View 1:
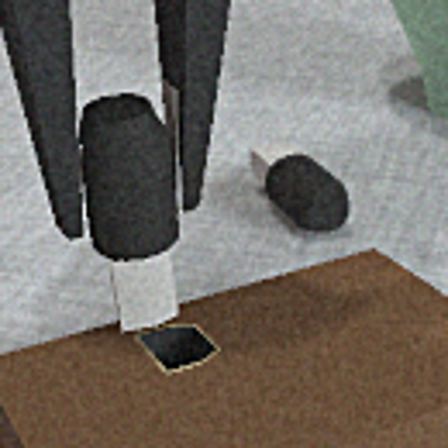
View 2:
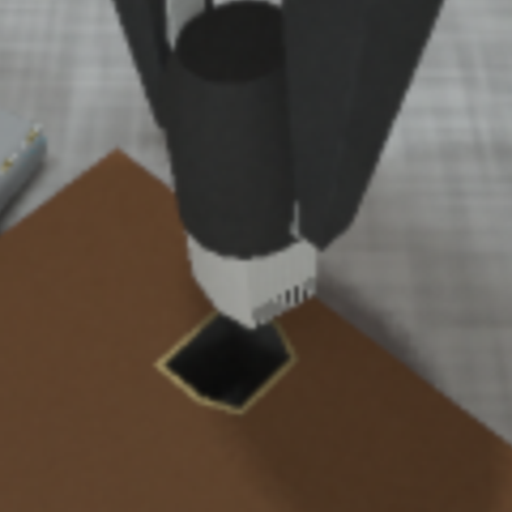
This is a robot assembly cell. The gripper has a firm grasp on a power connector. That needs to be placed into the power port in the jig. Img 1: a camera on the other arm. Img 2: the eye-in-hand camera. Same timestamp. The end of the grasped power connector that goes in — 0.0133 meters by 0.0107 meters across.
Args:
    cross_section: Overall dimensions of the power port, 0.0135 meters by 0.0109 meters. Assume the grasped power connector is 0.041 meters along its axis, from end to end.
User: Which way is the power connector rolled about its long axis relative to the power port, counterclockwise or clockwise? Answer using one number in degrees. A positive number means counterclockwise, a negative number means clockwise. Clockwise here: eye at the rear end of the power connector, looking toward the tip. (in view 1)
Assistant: -16
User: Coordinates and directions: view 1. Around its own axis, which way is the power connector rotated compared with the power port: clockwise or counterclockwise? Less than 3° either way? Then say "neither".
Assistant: Clockwise
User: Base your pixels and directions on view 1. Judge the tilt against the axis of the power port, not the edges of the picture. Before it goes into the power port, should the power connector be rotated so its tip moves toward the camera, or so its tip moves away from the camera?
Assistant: It should be rotated so its tip moves toward the camera.
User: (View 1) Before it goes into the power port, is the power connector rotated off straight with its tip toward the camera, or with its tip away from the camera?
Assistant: It's rotated with its tip away from the camera.
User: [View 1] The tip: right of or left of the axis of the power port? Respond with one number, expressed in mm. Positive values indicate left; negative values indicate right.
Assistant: 5.8
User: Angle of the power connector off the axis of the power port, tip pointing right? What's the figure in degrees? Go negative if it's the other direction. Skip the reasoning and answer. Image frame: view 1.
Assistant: 4
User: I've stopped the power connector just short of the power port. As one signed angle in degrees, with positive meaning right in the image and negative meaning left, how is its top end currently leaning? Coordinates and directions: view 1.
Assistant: -4°
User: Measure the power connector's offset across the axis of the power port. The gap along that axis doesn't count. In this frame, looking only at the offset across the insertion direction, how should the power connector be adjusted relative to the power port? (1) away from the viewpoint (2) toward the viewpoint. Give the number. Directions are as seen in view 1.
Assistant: 2
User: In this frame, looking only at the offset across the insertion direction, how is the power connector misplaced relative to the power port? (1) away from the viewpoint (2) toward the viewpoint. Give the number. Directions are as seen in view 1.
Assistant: 1
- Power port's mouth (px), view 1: (178, 345)
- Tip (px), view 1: (145, 307)
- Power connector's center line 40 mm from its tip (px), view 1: (116, 110)
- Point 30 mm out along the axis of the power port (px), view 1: (171, 195)
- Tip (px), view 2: (261, 281)
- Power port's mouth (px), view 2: (232, 356)
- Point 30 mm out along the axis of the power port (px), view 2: (237, 207)
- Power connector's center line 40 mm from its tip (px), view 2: (239, 43)
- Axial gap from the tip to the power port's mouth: 4.7 mm
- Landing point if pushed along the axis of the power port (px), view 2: (260, 302)
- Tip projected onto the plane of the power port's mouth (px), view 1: (147, 329)
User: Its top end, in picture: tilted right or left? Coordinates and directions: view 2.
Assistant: left
